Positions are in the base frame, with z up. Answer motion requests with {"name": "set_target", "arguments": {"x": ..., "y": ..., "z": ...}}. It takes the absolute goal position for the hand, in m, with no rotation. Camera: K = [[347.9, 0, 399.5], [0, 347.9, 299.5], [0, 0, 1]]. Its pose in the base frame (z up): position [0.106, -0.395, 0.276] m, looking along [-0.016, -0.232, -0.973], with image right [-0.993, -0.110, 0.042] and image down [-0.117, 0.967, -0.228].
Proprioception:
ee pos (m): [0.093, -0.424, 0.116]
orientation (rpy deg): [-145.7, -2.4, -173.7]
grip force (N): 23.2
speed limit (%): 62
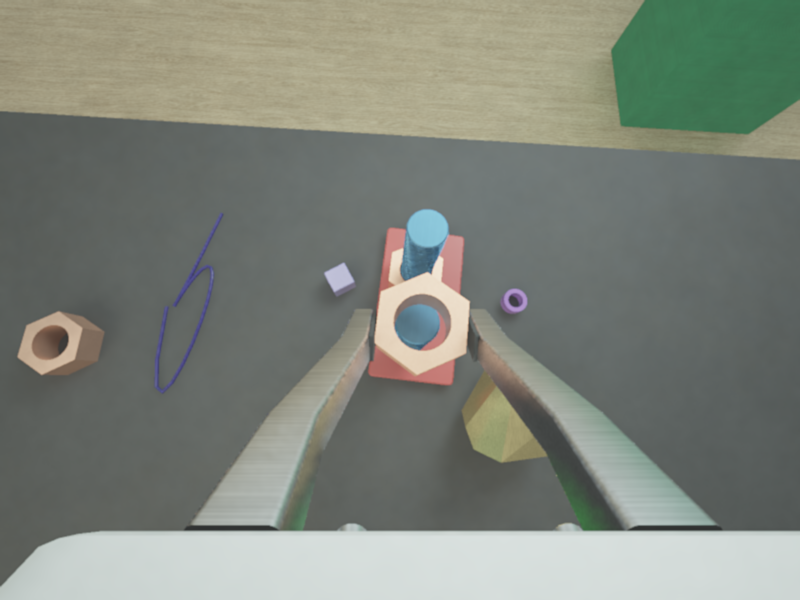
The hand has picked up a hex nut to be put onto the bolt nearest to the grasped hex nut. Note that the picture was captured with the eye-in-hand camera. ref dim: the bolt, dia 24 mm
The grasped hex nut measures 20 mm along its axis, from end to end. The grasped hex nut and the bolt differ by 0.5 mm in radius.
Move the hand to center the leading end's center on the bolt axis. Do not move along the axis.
{"name": "set_target", "arguments": {"x": 0.094, "y": -0.429, "z": 0.116}}

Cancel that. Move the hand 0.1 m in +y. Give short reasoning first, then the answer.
Now at [0.093, -0.424, 0.116]
Move by [0.000, 0.100, 0.000]
x: 0.093 + 0.000 = 0.093
y: -0.424 + 0.100 = -0.324
z: 0.116 + 0.000 = 0.116
Final answer: {"name": "set_target", "arguments": {"x": 0.093, "y": -0.324, "z": 0.116}}

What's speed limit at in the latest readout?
62%
